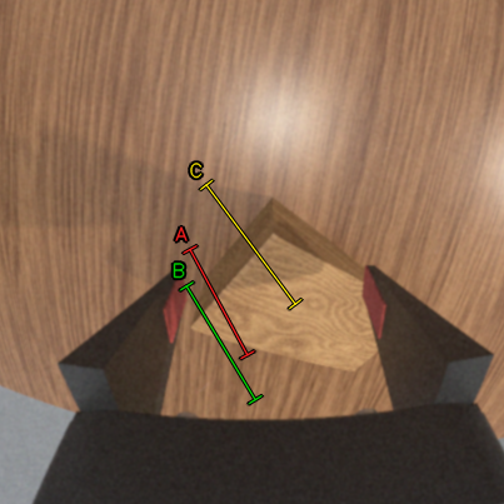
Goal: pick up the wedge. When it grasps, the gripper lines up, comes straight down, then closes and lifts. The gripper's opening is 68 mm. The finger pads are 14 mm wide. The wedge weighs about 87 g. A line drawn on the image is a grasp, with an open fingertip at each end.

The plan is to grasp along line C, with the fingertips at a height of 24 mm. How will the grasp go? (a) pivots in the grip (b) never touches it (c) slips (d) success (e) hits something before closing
e
